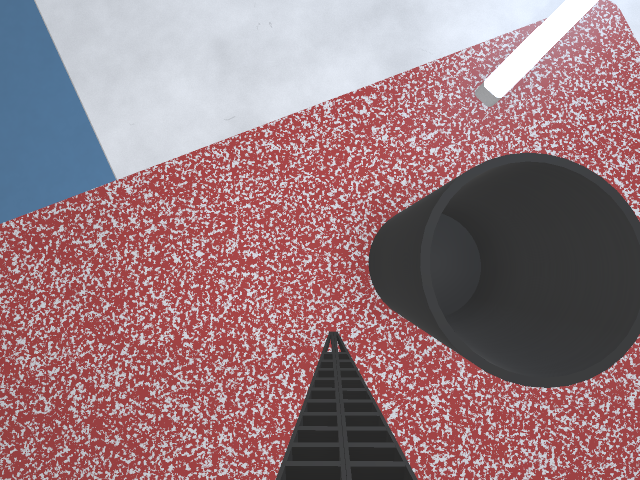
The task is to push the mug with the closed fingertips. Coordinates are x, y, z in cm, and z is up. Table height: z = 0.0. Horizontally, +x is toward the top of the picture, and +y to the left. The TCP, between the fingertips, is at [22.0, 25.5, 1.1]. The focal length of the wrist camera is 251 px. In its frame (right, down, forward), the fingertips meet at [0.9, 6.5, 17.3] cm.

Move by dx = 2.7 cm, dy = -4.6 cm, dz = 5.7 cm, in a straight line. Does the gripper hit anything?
Yes

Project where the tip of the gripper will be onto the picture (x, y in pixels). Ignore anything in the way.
[437, 309]

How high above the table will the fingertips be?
6.8 cm
